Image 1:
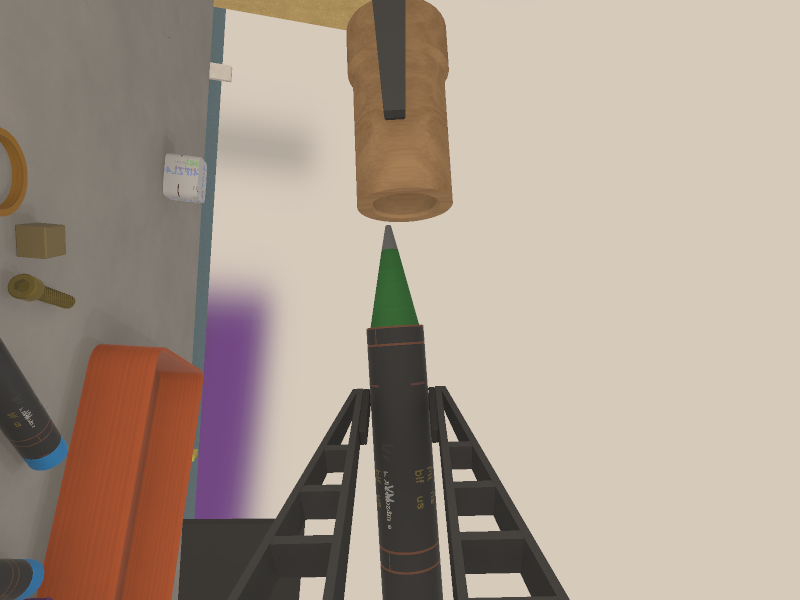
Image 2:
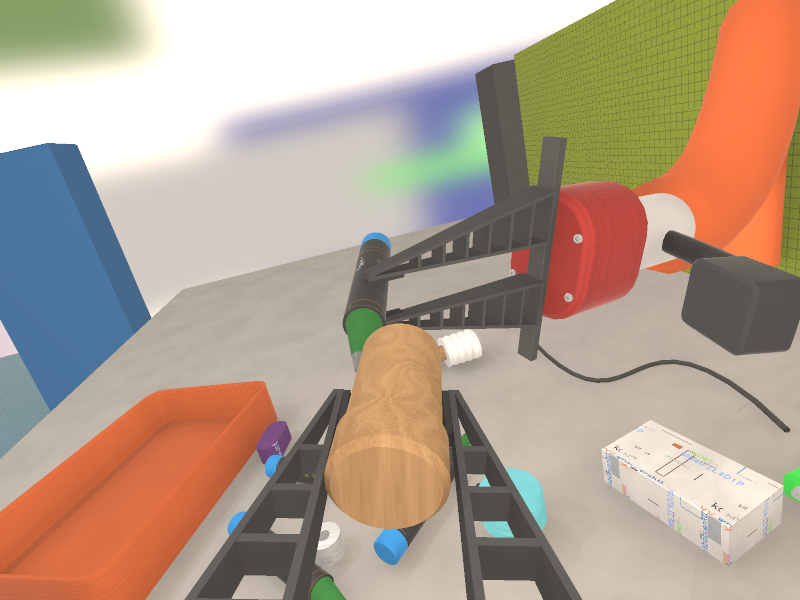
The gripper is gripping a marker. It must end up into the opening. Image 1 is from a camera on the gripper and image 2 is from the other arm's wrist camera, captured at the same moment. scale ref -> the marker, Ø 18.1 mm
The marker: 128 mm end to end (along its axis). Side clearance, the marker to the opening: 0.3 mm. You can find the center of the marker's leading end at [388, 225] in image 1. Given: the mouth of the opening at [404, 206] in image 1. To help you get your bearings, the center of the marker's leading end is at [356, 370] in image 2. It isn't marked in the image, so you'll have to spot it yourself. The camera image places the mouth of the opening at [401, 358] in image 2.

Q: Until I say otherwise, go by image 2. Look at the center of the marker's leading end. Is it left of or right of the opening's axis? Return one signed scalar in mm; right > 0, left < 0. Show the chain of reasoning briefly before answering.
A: Leading end at [356, 370], opening at [401, 358]
Gap along the axis ≈ 0.2 mm
Pushed straight in, it lands at [356, 370]
Its miss has a component of 41.4 px left
Scale that way ≈ 2.84 px/mm
Offset = 41.4 / 2.84 = 14.6 mm
Answer: -14.6
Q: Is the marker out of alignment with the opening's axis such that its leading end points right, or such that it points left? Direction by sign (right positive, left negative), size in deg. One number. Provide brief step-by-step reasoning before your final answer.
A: Leading end at [356, 370]
50 mm back along its center line: [366, 305]
If it were straight, that would be at [373, 307]
The difference has a component of 6.6 px left
At about 2.2 px/mm, that's 6.6 / 2.2 = 3.0 mm
Its rear end leans asin(3.0 / 50) = 3° that way, so its leading end points right
Answer: 3
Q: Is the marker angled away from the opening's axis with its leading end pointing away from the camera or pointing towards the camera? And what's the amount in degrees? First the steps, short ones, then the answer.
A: Leading end at [356, 370]
50 mm back along its center line: [366, 305]
If it were straight, that would be at [373, 307]
The difference has a component of 0.8 px towards the camera
At about 1.95 px/mm, that's 0.8 / 1.95 = 0.4 mm
Its rear end leans asin(0.4 / 50) = 0° that way
Answer: 0°
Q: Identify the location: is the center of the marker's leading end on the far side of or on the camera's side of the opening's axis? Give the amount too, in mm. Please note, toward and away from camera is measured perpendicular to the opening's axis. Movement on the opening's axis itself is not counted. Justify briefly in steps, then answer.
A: Image 2: leading end at [356, 370], opening at [401, 358]
Image 1: leading end at [388, 225], opening at [404, 206]
Let g be the gap along the axis, d the offset away from image 2's camera, and s the offset to the right in image 2
s ≈ -14.6 mm
In image 2 it looks -6.1 mm out along the axis: 0.55 g - 0.83 d - 0.07 s = -6.1
In image 1 it looks 5.8 mm out along the axis: 0.94 g + 0.06 d - 0.34 s = 5.8
Solving: g = 0.3 mm, d = 8.8 mm
Answer: far side, 8.8 mm
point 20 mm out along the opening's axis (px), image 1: [408, 274]
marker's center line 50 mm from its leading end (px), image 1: [398, 381]
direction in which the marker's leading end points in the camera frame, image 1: [-0.07, -0.99, 0.10]
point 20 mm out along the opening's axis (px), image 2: [404, 330]
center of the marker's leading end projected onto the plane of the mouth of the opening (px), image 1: [388, 225]
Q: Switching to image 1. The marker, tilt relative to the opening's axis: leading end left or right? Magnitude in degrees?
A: left, 1°
